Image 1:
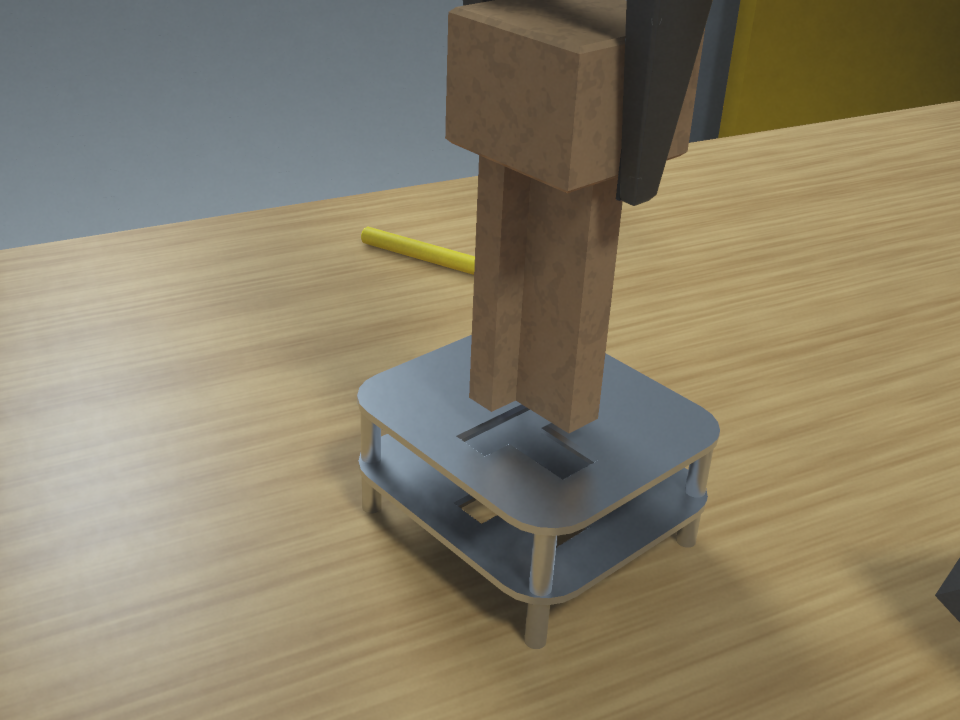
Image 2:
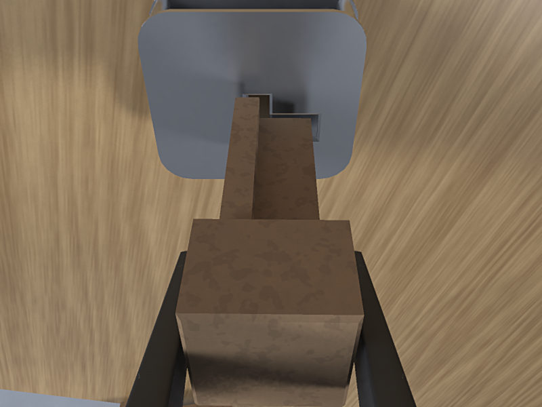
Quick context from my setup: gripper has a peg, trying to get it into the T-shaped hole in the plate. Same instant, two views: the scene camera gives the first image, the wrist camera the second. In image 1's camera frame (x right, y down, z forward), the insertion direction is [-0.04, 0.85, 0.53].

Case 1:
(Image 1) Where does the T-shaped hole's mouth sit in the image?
(539, 441)
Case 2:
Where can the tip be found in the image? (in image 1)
(544, 402)
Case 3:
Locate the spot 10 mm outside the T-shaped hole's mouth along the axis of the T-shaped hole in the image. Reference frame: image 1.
(542, 405)
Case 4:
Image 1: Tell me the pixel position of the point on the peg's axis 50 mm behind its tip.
(561, 199)
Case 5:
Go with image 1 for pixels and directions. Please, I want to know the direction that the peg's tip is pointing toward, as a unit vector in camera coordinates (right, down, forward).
[-0.04, 0.86, 0.51]
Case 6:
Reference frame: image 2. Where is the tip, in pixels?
(273, 130)
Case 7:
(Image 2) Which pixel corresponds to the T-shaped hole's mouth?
(282, 127)
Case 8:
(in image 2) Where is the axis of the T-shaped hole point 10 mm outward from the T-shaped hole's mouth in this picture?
(282, 144)
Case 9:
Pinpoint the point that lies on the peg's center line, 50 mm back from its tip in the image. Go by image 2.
(271, 236)
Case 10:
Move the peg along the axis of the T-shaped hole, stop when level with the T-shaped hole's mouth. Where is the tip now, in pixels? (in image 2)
(273, 117)
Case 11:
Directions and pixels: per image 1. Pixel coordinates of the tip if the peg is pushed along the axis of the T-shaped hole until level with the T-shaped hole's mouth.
(542, 428)
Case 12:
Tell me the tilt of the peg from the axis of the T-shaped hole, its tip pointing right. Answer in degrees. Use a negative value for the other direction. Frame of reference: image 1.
0
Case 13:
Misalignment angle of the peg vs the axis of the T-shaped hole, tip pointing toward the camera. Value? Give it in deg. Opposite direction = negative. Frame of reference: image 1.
1
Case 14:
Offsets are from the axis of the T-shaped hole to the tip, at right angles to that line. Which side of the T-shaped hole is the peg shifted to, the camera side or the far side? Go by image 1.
The far side, 5 mm.
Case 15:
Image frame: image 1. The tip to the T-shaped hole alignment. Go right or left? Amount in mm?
left, 1 mm
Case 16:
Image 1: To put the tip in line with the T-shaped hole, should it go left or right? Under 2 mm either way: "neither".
neither
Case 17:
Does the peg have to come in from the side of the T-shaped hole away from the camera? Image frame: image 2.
No
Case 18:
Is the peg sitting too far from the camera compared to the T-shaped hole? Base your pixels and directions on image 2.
No
